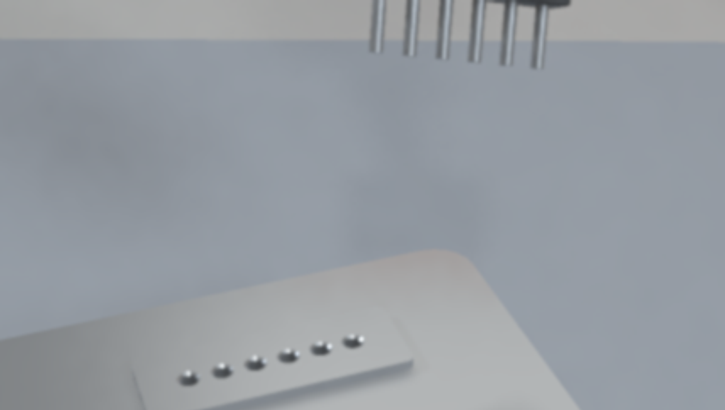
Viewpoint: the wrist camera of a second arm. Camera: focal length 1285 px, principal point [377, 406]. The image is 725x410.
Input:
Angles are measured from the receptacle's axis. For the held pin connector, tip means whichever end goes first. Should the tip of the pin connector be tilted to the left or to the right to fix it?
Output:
The tip should be tilted to the right.

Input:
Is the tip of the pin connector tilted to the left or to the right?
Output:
The tip is tilted to the left.

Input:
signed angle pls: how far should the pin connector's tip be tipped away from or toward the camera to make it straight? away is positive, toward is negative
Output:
+29°

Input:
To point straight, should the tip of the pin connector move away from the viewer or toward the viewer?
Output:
away

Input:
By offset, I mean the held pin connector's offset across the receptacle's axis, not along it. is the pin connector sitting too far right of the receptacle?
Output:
yes

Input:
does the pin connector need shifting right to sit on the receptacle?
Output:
no

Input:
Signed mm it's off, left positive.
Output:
-28.5 mm

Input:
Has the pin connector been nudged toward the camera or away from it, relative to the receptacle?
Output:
Away from it

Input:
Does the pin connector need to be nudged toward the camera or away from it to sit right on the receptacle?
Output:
Toward it

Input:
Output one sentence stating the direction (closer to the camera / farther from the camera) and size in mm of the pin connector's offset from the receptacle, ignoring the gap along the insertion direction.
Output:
The pin connector is 22.5 mm farther from the camera.
